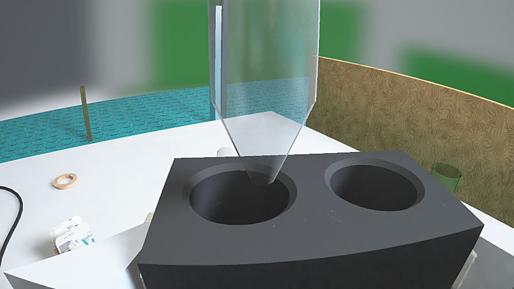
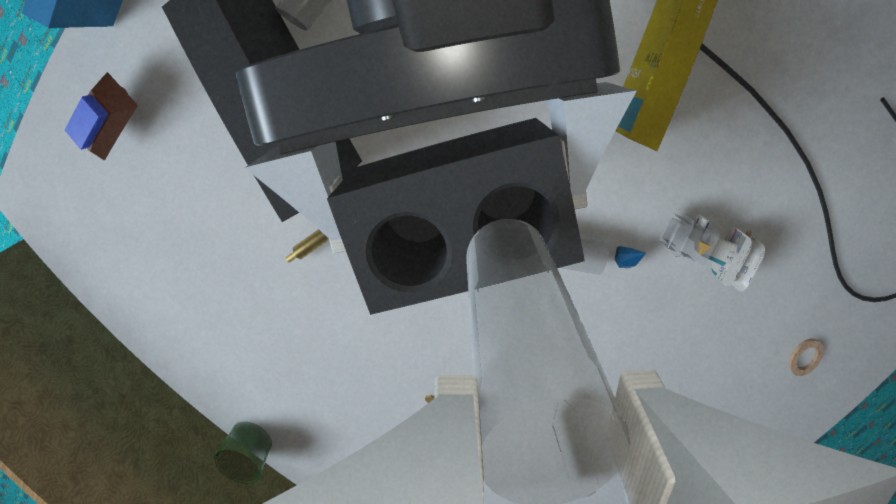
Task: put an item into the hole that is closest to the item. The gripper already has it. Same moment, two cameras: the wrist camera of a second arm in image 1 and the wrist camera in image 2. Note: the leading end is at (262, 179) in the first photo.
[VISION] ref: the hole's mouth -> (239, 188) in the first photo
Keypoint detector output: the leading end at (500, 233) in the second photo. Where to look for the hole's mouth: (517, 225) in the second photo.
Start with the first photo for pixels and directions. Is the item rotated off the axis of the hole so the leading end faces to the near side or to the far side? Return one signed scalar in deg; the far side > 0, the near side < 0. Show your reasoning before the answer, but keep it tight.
Leading end at (262, 179)
30 mm back along its center line: (263, 74)
If it were straight, that would be at (263, 74)
The difference has a component of 0.1 px to the near side
At about 0.69 px/mm, that's 0.1 / 0.69 = 0.1 mm
Its tail end leans asin(0.1 / 30) = 0° that way
Answer: 0
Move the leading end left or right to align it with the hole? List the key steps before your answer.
Leading end at (262, 179), hole at (239, 188)
Gap along the axis ≈ 2.8 mm
Pushed straight in, it lands at (262, 187)
Its miss has a component of 23.1 px right
Scale that way ≈ 3.43 px/mm
Offset = 23.1 / 3.43 = 6.7 mm
Answer: left
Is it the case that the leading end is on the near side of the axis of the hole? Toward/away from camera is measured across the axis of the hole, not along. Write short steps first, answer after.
The first photo: leading end at (262, 179), hole at (239, 188)
The second photo: leading end at (500, 233), hole at (517, 225)
Let g be the gap along the axis, d the offset away from the first photo's camera, and s the offset to the right in the first photo
s ≈ 6.7 mm
In the first photo it looks 2.6 mm out along the axis: 0.85 g + 0.53 d - 0.02 s = 2.6
In the second photo it looks 0.6 mm out along the axis: 0.34 g + 0.93 d - 0.15 s = 0.6
Solving: g = 2.8 mm, d = 0.7 mm
Answer: no
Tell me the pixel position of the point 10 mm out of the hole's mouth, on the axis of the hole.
(238, 157)
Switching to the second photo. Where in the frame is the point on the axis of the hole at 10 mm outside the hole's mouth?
(520, 234)
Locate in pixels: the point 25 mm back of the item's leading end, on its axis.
(507, 258)
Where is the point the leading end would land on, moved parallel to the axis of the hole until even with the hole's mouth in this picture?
(500, 230)
